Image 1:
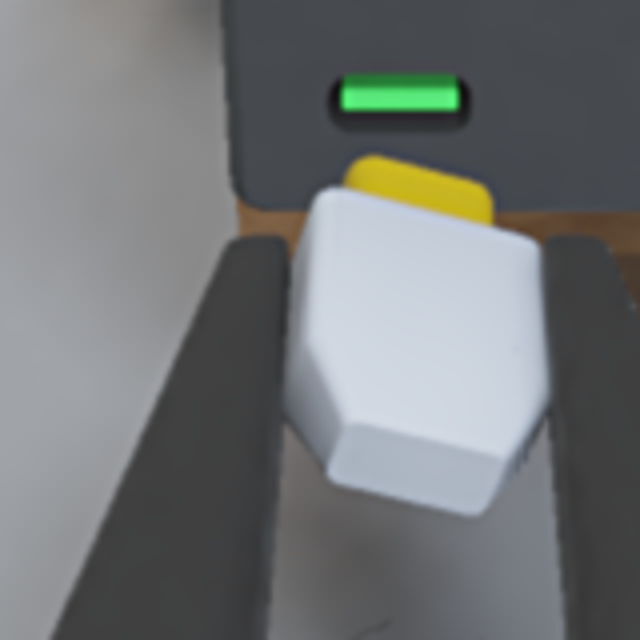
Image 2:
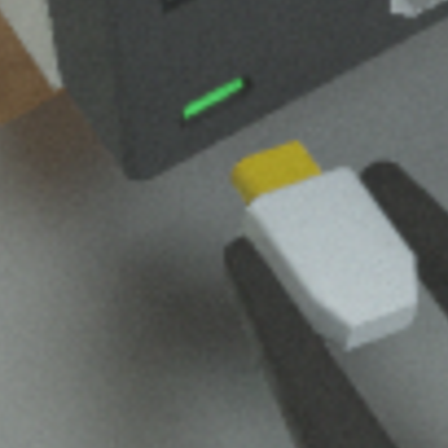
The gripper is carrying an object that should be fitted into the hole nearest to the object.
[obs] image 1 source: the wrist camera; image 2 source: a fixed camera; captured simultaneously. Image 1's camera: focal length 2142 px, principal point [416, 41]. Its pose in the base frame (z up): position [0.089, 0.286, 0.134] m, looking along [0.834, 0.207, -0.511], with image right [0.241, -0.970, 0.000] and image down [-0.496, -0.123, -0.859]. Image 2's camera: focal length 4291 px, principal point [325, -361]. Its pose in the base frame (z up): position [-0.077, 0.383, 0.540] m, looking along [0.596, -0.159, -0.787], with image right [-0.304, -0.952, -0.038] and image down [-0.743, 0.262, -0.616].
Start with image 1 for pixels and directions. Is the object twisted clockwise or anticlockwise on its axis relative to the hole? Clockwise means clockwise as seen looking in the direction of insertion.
Clockwise
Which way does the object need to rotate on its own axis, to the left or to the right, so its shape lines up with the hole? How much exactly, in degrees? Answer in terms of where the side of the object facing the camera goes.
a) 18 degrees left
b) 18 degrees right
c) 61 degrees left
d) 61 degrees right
a
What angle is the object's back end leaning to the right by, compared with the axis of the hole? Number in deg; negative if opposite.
0
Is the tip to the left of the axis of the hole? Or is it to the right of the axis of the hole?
Right
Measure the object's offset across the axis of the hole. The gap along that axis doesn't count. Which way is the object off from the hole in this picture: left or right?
right
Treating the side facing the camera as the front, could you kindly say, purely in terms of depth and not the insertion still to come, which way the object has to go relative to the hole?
Toward the front
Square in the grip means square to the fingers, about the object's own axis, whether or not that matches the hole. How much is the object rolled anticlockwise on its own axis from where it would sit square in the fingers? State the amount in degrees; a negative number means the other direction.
-18
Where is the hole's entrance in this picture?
[399, 104]
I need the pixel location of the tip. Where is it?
[416, 197]
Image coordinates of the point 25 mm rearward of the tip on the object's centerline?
[416, 418]
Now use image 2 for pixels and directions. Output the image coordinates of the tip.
[264, 160]
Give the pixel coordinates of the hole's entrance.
[215, 103]
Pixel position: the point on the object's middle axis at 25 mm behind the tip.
[362, 299]
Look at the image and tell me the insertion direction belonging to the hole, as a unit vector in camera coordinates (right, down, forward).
[-0.52, -0.66, 0.54]
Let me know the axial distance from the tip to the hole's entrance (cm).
1.06 cm
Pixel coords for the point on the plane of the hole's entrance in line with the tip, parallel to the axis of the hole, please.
[224, 104]
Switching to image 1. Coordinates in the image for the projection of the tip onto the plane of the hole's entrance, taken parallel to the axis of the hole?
[416, 120]
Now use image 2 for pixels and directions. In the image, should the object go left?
Yes
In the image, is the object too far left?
No
